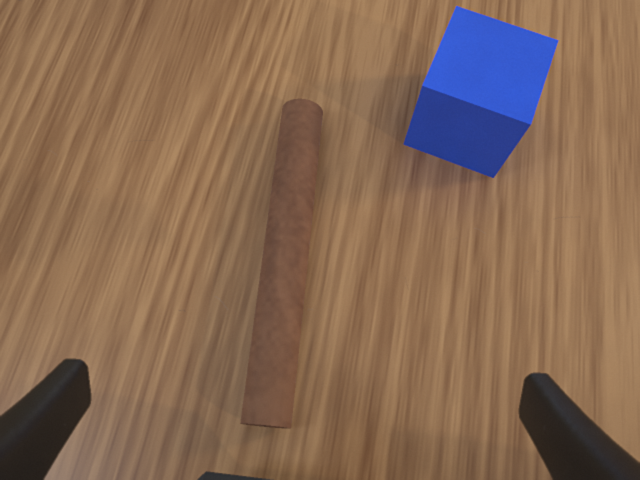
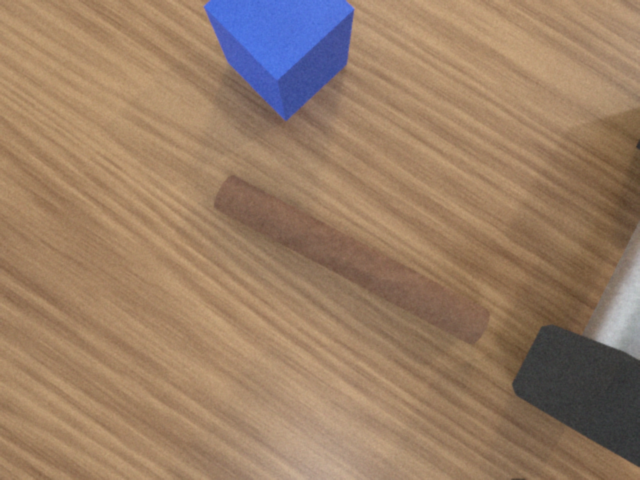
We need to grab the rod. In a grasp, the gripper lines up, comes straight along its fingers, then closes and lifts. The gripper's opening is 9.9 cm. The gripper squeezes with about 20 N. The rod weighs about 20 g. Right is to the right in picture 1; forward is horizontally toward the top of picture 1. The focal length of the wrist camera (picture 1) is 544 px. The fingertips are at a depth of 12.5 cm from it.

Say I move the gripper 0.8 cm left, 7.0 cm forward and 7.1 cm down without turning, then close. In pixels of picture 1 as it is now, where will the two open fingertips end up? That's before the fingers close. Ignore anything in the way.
(162, 221) and (411, 229)

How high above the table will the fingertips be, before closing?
1.2 cm

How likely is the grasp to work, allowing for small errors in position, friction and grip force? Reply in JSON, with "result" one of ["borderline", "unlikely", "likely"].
{"result": "borderline"}
